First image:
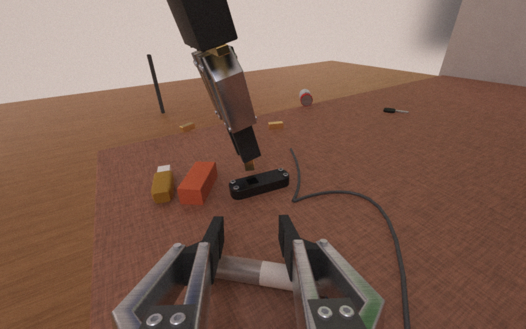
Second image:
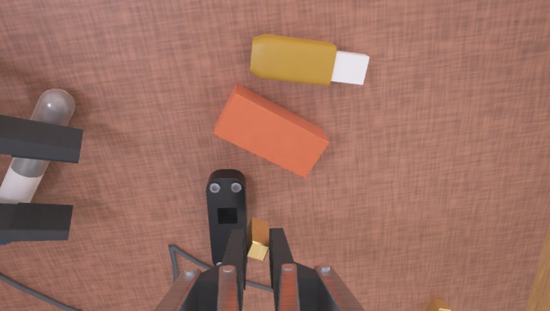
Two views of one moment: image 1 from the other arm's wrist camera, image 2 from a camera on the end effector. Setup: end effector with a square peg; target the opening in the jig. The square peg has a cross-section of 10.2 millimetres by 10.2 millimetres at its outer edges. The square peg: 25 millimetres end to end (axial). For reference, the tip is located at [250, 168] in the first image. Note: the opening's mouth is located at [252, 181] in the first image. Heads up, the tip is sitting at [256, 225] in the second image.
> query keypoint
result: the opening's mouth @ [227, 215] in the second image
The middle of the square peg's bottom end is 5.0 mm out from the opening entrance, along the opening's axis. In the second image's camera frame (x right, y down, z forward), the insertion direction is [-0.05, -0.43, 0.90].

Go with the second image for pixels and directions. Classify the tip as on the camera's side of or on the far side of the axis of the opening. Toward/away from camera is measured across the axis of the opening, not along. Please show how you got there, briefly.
The second image: tip at [256, 225], opening at [227, 215]
The first image: tip at [250, 168], opening at [252, 181]
Let g be the gap along the axis, d the offset away from the second image's camera, and s the offset to the right in the second image
s ≈ 17.9 mm
In the second image it looks 4.1 mm out along the axis: 0.58 g + 0.81 d - 0.06 s = 4.1
In the first image it looks 14.3 mm out along the axis: 0.83 g + 0.14 d + 0.54 s = 14.3
Solving: g = 5.1 mm, d = 2.7 mm
So: far side
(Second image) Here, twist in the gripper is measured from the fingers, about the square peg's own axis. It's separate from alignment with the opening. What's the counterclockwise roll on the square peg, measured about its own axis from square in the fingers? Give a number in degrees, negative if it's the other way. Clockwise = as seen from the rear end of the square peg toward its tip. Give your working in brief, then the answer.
Across its tip, its midline runs from [249, 223] to [263, 228]
Square in the fingers, that would run from [249, 226] to [264, 225]
So it's rolled about 21° clockwise
So: -21
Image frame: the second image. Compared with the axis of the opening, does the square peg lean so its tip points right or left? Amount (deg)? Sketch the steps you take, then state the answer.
Tip at [256, 225]
20 mm back along its center line: [257, 245]
If it were straight, that would be at [257, 248]
The difference has a component of 0.4 px right
At about 1.84 px/mm, that's 0.4 / 1.84 = 0.2 mm
Its rear end leans asin(0.2 / 20) = 1° that way, so its tip points left
So: left, 1°
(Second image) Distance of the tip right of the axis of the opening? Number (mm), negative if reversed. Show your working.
Tip at [256, 225], opening at [227, 215]
Gap along the axis ≈ 5.0 mm
Pushed straight in, it lands at [256, 221]
Its miss has a component of 29.7 px right
Scale that way ≈ 1.65 px/mm
Offset = 29.7 / 1.65 = 18.0 mm
So: 18.0
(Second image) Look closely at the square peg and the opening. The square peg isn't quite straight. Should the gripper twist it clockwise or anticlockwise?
anticlockwise
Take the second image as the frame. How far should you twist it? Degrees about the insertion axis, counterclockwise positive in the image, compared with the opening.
+21
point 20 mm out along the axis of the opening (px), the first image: [251, 165]
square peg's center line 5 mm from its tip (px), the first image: [249, 165]
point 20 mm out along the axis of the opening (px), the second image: [224, 237]
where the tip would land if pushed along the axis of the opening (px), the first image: [250, 172]
